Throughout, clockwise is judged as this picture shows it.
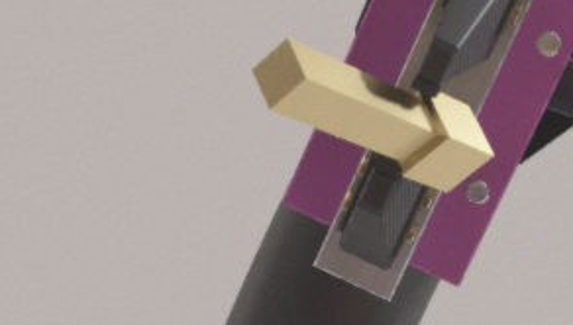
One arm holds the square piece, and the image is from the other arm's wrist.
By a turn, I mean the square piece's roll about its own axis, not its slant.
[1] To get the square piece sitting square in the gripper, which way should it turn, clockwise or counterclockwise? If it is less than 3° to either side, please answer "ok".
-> counterclockwise
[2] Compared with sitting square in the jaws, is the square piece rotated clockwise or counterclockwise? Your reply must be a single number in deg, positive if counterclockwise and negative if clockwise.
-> -27.2
